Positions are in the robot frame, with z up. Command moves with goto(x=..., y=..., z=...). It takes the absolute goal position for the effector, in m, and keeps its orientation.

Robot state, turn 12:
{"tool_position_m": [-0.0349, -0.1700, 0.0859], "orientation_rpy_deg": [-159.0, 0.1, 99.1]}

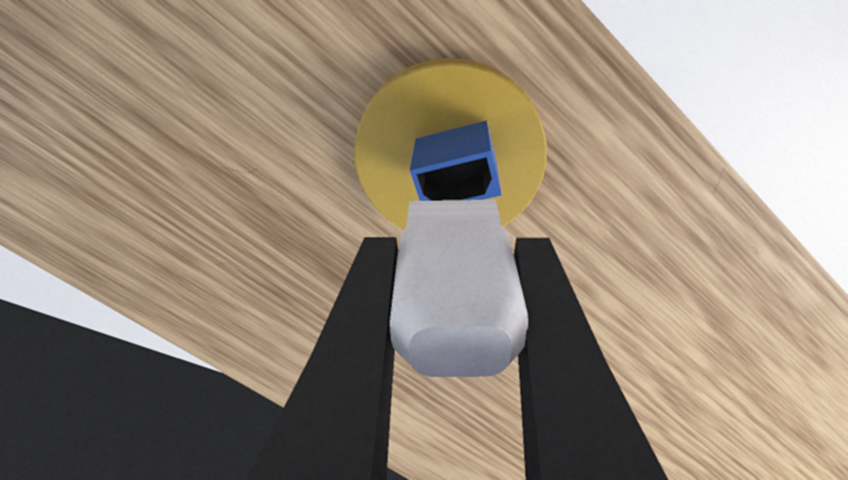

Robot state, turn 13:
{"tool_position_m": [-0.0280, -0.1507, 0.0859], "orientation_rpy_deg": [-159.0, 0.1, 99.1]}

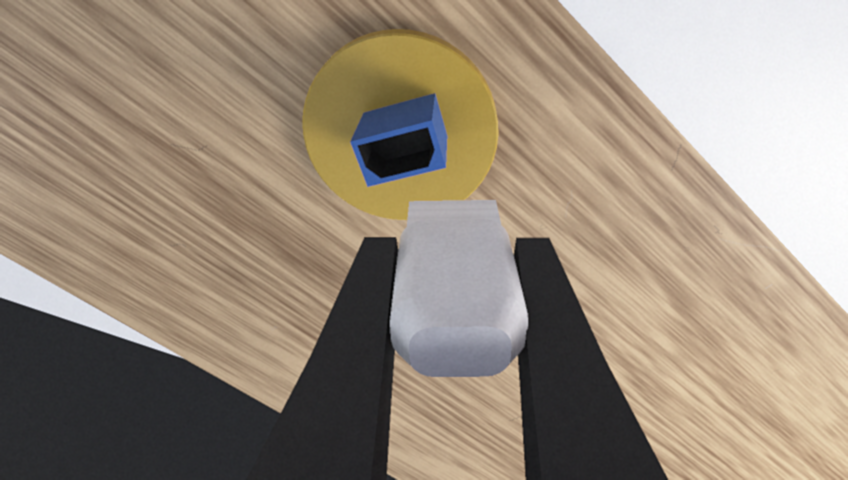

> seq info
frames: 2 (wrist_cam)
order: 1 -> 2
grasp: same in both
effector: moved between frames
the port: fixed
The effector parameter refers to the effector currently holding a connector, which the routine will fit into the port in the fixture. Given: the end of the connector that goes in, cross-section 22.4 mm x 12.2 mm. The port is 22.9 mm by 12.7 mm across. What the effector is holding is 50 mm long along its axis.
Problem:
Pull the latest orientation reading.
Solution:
[-159.0, 0.1, 99.1]

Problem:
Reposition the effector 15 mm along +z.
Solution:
goto(x=-0.0280, y=-0.1507, z=0.1009)
